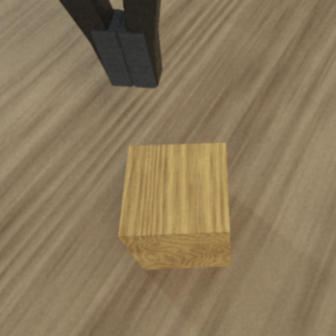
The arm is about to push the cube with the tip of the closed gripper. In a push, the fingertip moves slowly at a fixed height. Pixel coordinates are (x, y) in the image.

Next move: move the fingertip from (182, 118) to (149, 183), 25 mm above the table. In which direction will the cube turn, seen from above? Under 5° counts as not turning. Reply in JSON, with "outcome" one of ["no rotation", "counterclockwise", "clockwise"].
{"outcome": "counterclockwise"}

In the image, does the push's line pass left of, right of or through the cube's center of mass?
Left of it

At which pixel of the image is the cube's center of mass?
(182, 209)
